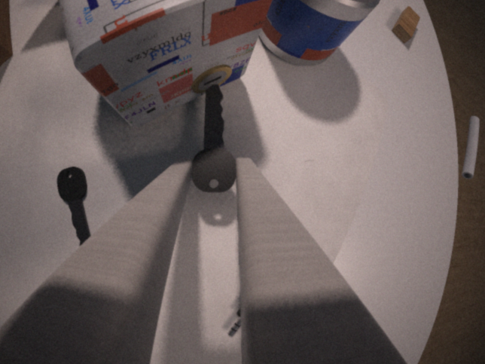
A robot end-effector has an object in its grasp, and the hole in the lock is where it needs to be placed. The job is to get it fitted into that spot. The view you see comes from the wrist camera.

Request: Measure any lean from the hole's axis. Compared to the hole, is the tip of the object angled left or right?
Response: Right.
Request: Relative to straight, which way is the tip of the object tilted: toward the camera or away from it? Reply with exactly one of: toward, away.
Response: away
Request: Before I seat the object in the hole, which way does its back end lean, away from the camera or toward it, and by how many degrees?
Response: Toward the camera, by 14 degrees.
